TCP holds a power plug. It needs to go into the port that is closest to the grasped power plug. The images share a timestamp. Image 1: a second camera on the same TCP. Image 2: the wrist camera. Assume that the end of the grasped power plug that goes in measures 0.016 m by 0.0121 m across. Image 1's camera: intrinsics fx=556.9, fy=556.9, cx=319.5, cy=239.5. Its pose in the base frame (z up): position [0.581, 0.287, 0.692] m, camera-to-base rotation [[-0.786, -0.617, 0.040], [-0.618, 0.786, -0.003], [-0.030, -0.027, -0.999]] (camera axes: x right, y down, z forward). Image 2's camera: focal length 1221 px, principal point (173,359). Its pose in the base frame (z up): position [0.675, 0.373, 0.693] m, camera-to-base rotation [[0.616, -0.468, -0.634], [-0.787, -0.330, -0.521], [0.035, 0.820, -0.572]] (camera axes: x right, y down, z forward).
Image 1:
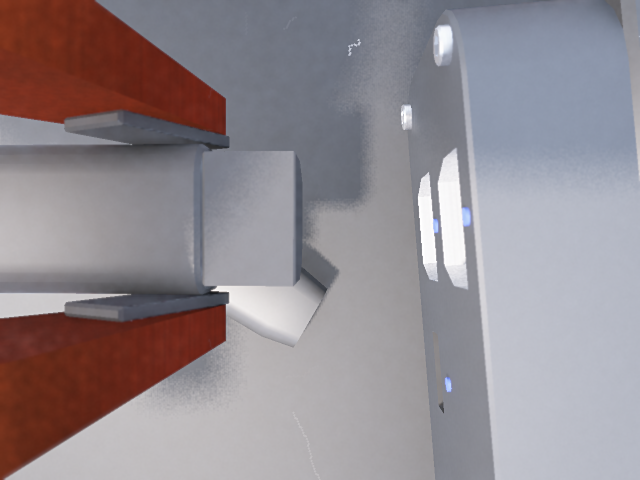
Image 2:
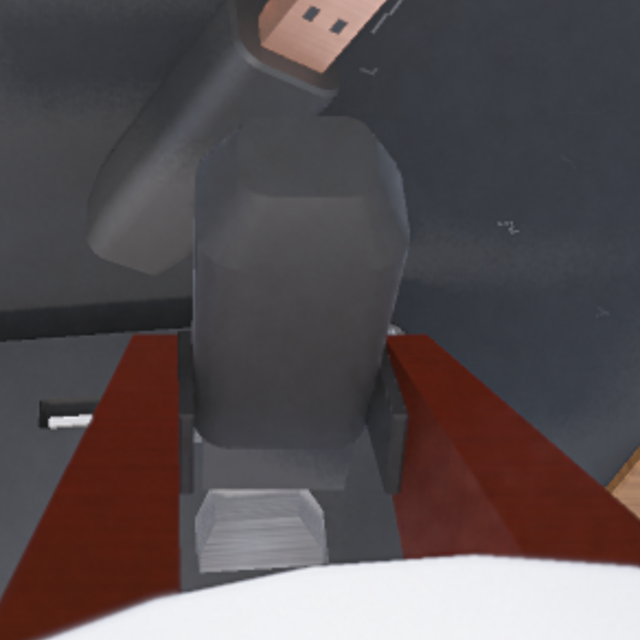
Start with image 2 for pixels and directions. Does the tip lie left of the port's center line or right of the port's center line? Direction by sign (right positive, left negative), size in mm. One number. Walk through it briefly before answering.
Tip at (270,445), port at (259,523)
Gap along the axis ≈ 19.3 mm
Pushed straight in, it lands at (272,521)
Its miss has a component of 12.9 px right
Scale that way ≈ 7.77 px/mm
Offset = 12.9 / 7.77 = 1.7 mm
Answer: 1.7
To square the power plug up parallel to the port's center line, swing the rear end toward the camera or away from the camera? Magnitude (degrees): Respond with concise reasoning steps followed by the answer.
If it were straight, the power plug would be seen about 31° from end-on
It's seen about 32° from end-on
Its rear end leans 32 - 31 = 1° away from the camera, so its tip points toward the camera
Answer: Toward, 1°
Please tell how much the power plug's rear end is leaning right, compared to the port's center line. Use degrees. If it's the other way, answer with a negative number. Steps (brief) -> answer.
Tip at (270,445)
30 mm back along its center line: (290,282)
If it were straight, that would be at (266,285)
The difference has a component of 24.3 px right
At about 10.46 px/mm, that's 24.3 / 10.46 = 2.3 mm
Its rear end leans asin(2.3 / 30) = 4° that way, so its tip points left
Answer: 4
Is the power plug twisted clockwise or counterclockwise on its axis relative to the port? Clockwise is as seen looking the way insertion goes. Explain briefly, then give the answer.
Across its tip, its midline runs from (201,445) to (339,445)
Matched to the port, that would run from (201,447) to (339,443)
So it's rolled about 2° clockwise
Answer: Clockwise
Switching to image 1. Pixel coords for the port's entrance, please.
(450,221)
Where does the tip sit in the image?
(299,220)
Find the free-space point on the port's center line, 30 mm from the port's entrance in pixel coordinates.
(217,239)
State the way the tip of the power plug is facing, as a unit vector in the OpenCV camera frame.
[1.00, 0.00, -0.04]
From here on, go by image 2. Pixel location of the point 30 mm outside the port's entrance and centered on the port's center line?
(254,397)
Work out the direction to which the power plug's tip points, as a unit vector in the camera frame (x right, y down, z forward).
[0.00, 0.58, 0.82]
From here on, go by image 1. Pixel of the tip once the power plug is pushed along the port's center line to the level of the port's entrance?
(449,208)
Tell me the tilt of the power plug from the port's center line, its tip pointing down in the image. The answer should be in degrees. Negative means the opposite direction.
4
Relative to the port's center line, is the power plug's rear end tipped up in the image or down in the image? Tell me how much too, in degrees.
Up, 4°
